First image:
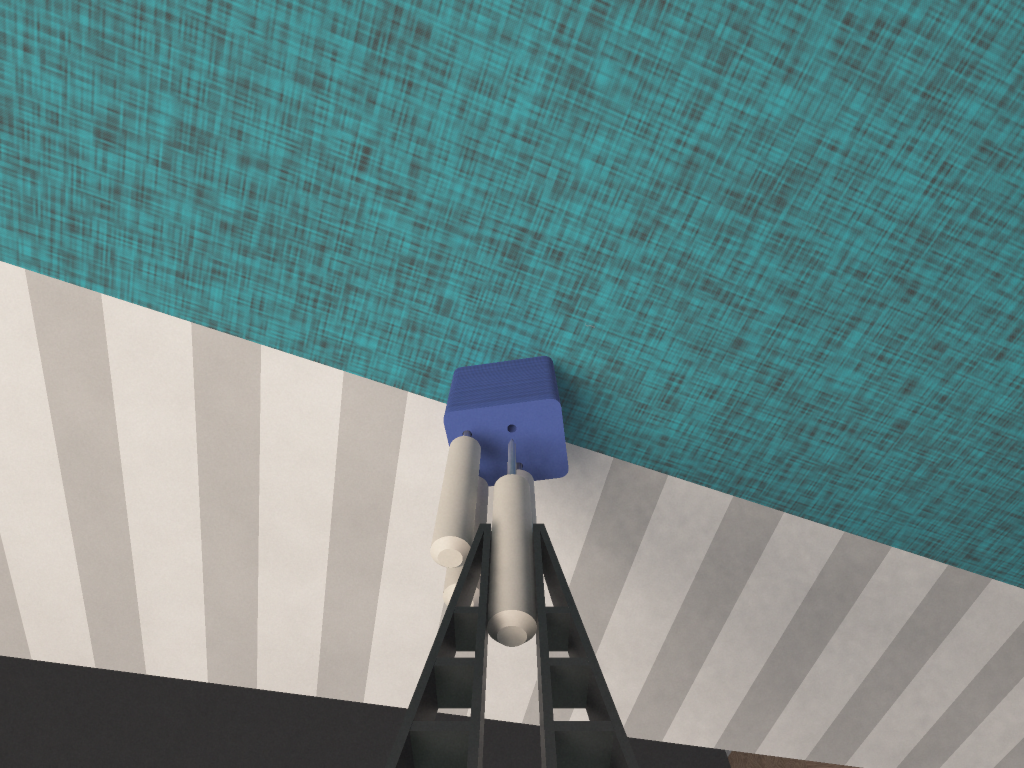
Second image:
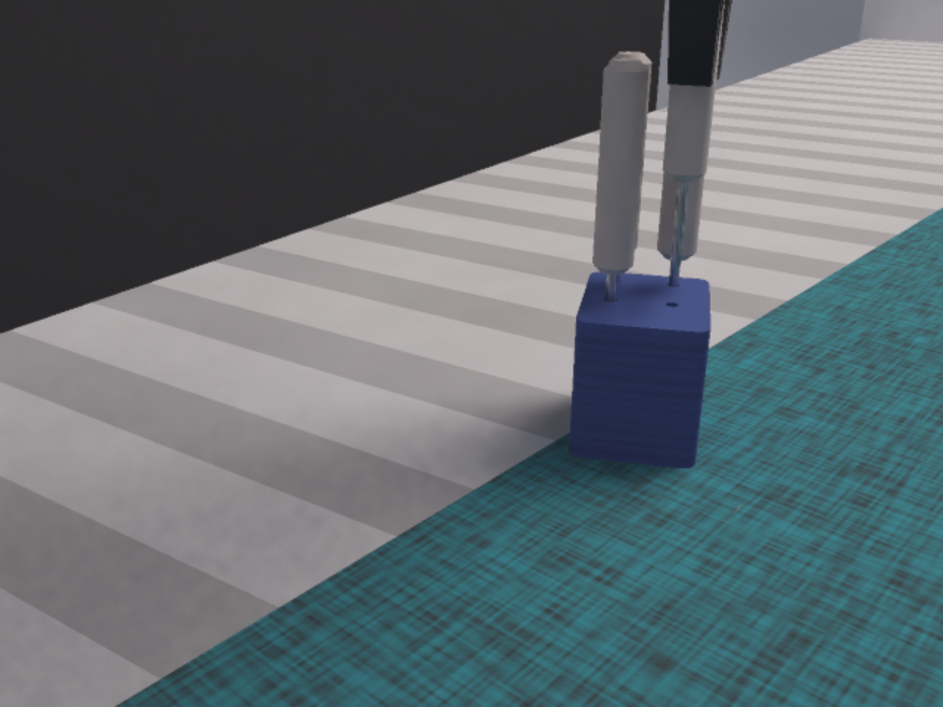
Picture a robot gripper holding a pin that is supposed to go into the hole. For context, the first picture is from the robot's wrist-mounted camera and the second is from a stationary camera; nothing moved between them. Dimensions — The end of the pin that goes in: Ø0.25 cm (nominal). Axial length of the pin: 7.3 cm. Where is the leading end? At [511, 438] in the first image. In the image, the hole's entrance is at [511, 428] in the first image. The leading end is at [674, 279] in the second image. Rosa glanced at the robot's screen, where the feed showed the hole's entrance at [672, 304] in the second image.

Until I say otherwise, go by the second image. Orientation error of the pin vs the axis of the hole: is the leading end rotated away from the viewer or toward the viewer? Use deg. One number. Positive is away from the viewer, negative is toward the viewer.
0
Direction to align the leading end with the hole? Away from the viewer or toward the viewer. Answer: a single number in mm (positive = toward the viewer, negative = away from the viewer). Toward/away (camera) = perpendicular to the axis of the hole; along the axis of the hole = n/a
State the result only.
0.0
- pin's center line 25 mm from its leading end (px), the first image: [511, 486]
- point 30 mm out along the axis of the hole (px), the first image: [512, 483]
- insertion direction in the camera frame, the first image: [0.00, -0.43, 0.90]
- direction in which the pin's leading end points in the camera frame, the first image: [0.00, -0.43, 0.90]
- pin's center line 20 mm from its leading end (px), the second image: [682, 197]
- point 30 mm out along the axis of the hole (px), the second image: [683, 181]
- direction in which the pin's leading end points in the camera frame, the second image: [-0.01, 0.92, 0.39]
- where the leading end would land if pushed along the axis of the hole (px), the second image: [671, 304]
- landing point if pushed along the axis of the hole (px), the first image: [511, 428]
